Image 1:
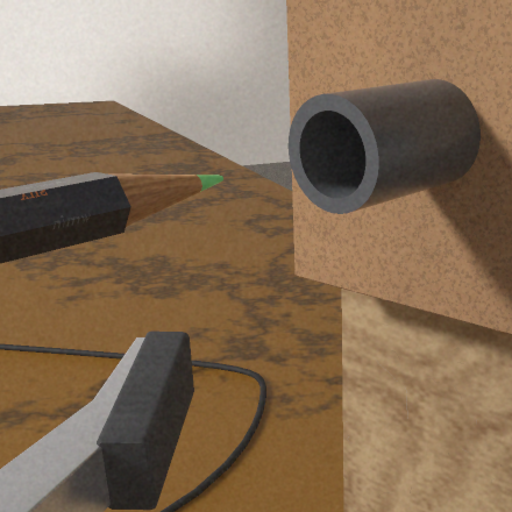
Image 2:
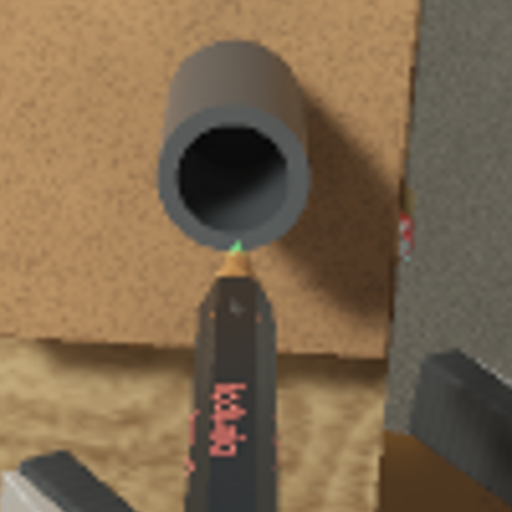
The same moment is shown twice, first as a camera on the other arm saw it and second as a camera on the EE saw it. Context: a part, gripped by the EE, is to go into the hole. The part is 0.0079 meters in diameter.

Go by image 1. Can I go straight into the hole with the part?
Yes. It's lined up and straight, so push it straight in.
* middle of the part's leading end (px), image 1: (221, 178)
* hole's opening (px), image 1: (331, 155)
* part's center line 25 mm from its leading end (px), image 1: (57, 213)
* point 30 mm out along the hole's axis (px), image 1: (182, 187)
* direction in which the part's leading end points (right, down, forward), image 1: [0.58, -0.31, 0.76]
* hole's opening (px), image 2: (233, 179)
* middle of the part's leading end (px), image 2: (237, 246)
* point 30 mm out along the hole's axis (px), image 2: (230, 269)
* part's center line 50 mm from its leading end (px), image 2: (233, 446)
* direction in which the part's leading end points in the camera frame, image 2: [-0.05, -0.49, 0.87]
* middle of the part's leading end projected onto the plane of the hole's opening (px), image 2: (239, 177)
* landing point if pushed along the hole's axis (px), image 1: (335, 153)
